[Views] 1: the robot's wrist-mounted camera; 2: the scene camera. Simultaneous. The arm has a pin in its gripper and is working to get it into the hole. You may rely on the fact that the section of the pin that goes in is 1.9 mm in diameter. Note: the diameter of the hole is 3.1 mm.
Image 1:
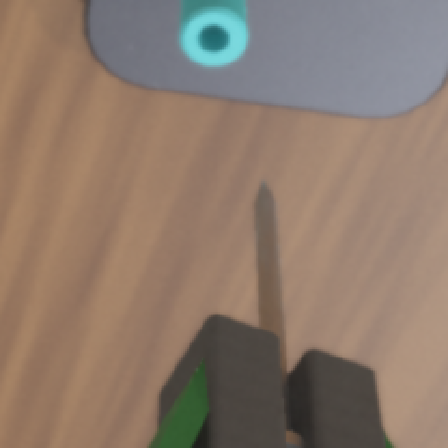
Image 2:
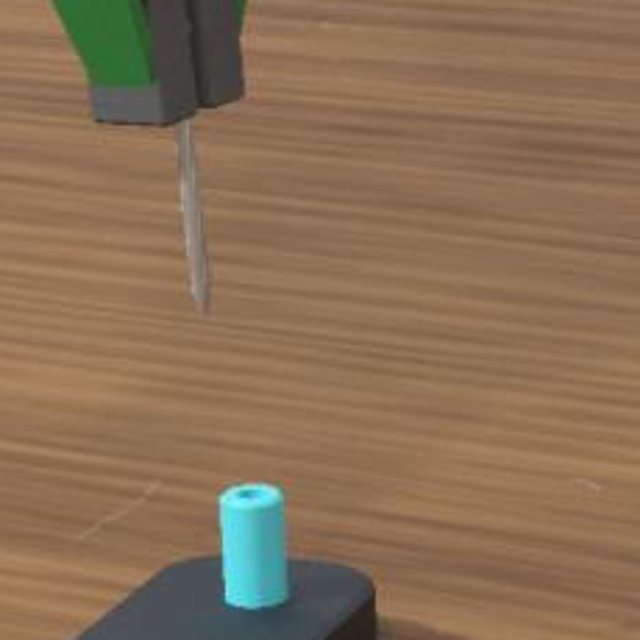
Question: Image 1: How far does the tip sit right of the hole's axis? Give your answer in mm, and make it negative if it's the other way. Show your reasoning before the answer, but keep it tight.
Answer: Tip at [263, 181], hole at [213, 38]
Gap along the axis ≈ 19.3 mm
Pushed straight in, it lands at [256, 63]
Its miss has a component of 42.7 px right
Scale that way ≈ 10.79 px/mm
Offset = 42.7 / 10.79 = 4.0 mm
So: 4.0
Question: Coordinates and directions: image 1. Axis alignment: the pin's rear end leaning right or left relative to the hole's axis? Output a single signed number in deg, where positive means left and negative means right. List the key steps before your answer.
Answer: Tip at [263, 181]
10 mm back along its center line: [268, 263]
If it were straight, that would be at [268, 257]
The difference has a component of 0.0 px right
At about 13.26 px/mm, that's 0.0 / 13.26 = 0.0 mm
Its rear end leans asin(0.0 / 10) = 0° that way
So: 0
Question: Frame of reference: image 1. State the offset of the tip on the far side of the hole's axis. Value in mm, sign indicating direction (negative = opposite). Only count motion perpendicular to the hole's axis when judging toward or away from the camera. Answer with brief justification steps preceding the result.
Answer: Image 1: tip at [263, 181], hole at [213, 38]
Image 2: tip at [205, 318], hole at [251, 493]
Let g be the gap along the axis, d the offset away from image 1's camera, and s the offset to the right in image 1
s ≈ 4.0 mm
In image 1 it looks 11.8 mm out along the axis: 0.49 g + 0.87 d - 0.03 s = 11.8
In image 2 it looks 17.3 mm out along the axis: 0.95 g + 0.07 d - 0.31 s = 17.3
Solving: g = 19.3 mm, d = 2.8 mm
So: 2.8
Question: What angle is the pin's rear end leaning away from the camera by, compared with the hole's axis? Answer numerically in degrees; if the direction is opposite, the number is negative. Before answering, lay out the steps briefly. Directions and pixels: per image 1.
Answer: If it were straight, the pin would be seen about 35° from end-on
It's seen about 39° from end-on
Its rear end leans 39 - 35 = 4° away from the camera, so its tip points towards the camera
So: 4
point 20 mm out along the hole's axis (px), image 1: [214, 159]
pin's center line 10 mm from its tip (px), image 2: [193, 219]
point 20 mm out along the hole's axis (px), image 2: [241, 301]
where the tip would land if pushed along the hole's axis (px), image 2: [215, 506]
